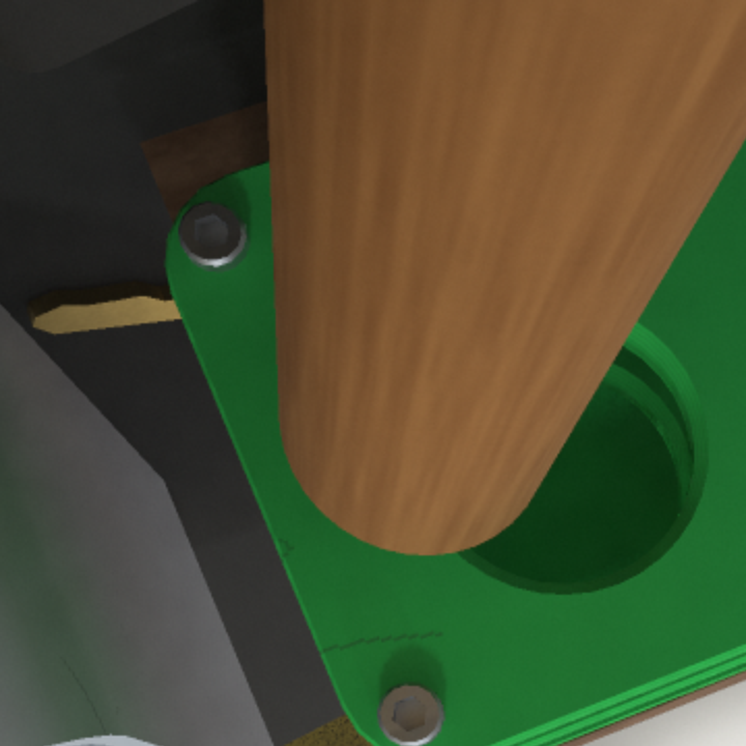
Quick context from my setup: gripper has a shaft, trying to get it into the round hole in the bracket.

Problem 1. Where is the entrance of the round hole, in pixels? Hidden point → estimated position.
[560, 445]
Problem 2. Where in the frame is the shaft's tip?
[416, 432]
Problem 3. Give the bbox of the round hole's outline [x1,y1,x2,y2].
[421, 311, 695, 580]
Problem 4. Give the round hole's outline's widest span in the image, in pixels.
276 px
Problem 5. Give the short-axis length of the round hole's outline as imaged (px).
266 px
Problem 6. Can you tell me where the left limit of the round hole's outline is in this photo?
[423, 466]
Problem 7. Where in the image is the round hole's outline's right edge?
[693, 425]
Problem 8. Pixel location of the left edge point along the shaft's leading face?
[305, 442]
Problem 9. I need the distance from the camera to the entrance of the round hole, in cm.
13.1 cm
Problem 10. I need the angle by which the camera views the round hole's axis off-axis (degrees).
16°
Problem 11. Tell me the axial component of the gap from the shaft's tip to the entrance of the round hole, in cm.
0.70 cm
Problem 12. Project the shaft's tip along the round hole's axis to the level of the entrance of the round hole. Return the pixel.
[424, 454]
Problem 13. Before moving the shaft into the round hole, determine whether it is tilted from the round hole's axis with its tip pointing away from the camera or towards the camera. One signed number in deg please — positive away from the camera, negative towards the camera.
0
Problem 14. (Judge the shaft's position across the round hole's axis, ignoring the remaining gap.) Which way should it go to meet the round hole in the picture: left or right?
Right
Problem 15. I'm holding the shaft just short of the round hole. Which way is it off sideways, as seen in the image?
Left.
